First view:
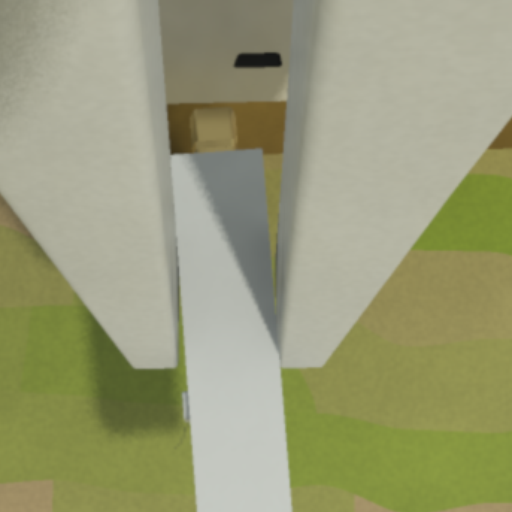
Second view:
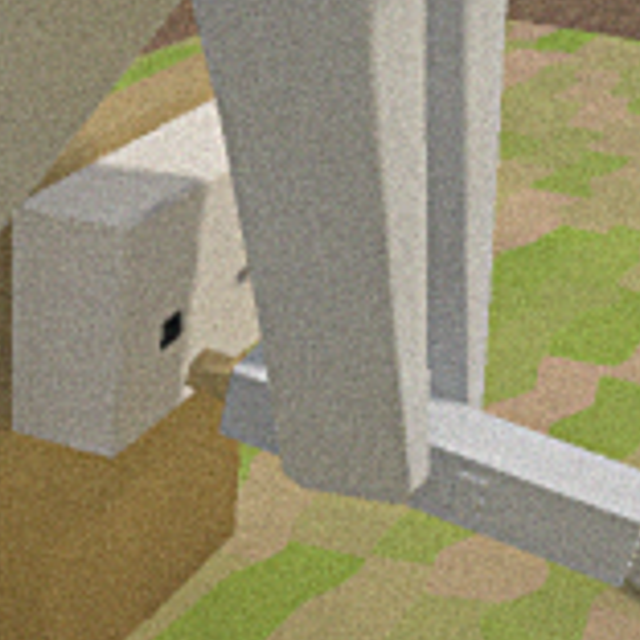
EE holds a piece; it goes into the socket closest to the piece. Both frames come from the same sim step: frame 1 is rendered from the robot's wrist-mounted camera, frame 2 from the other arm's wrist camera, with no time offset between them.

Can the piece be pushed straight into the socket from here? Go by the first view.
No. Swing the piece's back end 2 degrees left and 9 degrees to the near side, pivoting on its tip. Shift the piece 5 mm right and 1 mm to the near side. Then slide it straight in.
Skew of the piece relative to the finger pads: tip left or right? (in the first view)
Left
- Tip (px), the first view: [212, 111]
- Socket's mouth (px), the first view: [258, 60]
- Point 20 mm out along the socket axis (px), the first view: [266, 248]
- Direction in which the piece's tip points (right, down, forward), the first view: [-0.08, -0.99, 0.09]
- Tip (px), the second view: [196, 365]
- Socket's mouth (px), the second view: [171, 329]
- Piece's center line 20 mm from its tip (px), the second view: [389, 437]
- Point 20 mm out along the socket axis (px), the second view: [360, 372]
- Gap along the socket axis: 5 mm
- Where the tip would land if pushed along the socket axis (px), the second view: [149, 354]
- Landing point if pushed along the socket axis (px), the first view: [210, 65]
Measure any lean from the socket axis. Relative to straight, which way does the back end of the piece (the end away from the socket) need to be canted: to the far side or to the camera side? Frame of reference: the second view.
Camera side
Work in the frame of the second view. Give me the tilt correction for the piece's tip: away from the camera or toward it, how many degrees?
Away from the camera, 6°
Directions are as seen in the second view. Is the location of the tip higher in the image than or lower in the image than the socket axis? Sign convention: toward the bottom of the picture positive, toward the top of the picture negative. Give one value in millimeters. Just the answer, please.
+3
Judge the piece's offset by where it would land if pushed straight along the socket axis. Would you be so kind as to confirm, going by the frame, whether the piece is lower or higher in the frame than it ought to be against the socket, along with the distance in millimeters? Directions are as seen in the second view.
Lower, 3 mm
